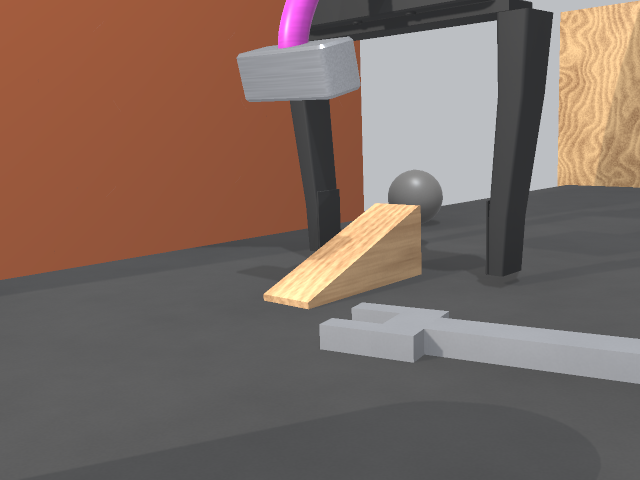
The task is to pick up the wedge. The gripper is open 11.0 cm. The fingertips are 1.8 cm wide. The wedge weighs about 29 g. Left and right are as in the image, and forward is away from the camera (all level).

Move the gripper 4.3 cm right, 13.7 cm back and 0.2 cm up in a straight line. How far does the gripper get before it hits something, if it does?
About 4.6 cm
